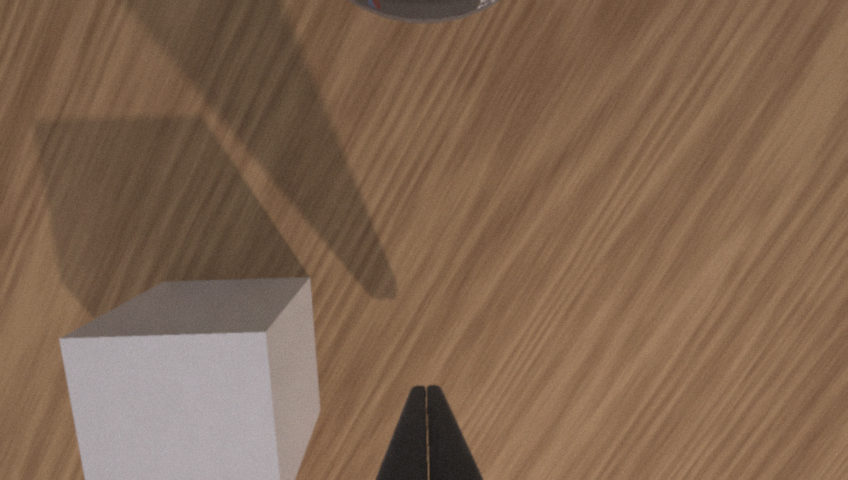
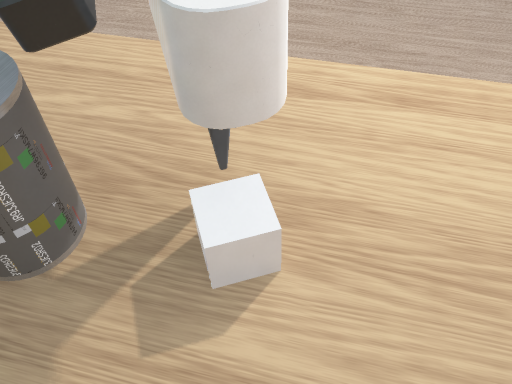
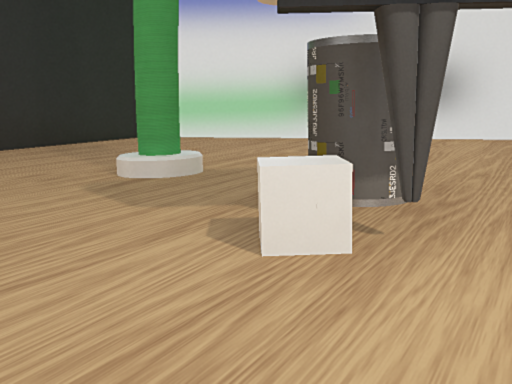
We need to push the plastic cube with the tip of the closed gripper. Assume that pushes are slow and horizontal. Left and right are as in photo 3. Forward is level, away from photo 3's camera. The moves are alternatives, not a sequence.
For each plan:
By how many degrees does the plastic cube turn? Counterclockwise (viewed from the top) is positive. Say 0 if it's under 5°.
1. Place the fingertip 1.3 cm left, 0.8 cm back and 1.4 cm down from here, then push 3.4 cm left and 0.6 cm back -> -35
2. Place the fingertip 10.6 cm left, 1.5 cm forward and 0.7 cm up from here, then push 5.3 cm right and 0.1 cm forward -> -31
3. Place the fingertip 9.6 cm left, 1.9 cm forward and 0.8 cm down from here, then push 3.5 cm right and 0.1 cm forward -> -27
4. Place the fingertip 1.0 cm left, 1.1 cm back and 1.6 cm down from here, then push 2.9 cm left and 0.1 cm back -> -22
